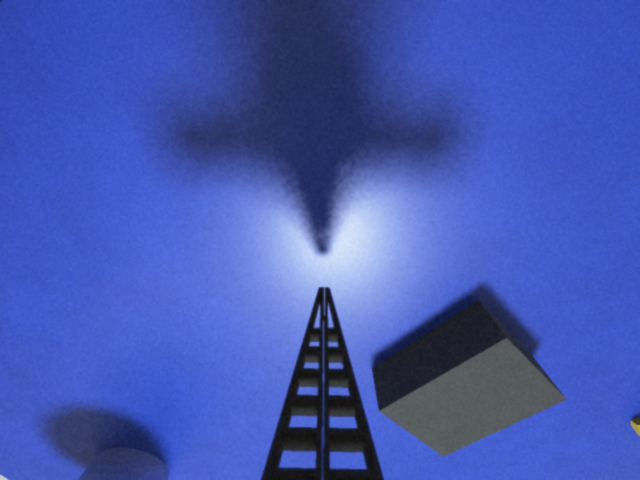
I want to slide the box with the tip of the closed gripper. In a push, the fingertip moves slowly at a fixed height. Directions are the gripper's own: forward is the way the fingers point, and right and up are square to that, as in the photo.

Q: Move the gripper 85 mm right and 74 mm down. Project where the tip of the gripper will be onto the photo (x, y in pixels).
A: [468, 395]

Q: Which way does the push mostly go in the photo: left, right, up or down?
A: right

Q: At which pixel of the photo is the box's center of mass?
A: [460, 382]

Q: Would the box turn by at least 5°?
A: No.

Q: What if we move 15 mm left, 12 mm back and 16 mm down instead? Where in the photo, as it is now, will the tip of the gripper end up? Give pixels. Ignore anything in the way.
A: [290, 334]

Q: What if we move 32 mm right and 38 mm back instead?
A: [411, 355]

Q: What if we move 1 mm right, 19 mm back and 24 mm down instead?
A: [326, 359]

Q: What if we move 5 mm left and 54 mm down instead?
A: [315, 369]

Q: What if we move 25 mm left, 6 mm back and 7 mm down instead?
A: [272, 309]
